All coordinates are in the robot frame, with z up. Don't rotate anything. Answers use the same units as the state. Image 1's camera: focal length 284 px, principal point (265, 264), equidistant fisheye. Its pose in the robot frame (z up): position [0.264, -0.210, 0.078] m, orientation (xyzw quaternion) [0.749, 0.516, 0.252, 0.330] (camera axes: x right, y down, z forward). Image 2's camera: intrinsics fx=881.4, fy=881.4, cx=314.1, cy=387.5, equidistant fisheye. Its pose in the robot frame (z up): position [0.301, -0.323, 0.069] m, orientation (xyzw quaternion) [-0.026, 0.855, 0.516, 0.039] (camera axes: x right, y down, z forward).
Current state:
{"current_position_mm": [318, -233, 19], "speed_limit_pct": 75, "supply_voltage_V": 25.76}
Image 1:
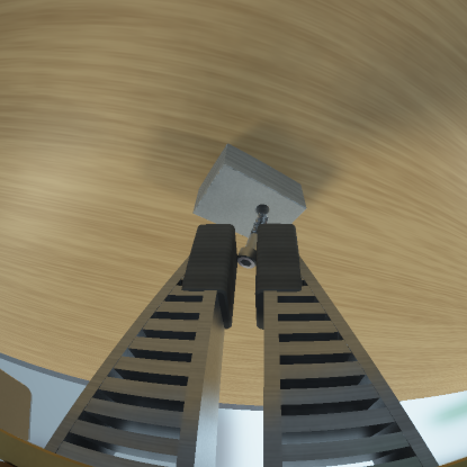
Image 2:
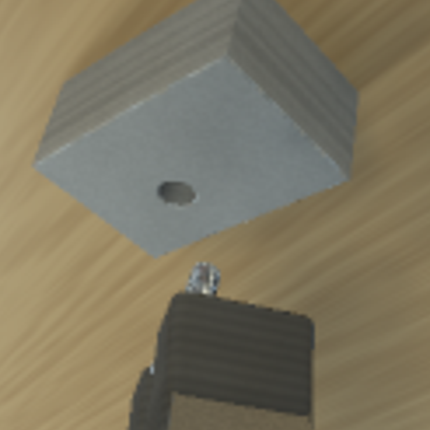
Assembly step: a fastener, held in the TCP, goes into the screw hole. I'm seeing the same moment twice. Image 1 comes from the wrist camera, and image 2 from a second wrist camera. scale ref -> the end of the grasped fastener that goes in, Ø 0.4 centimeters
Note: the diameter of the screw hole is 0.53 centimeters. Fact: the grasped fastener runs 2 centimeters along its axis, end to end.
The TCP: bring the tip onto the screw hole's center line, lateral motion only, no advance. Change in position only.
[6, -2, 0]
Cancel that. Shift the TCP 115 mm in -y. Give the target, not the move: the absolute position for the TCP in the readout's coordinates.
[318, -348, 19]
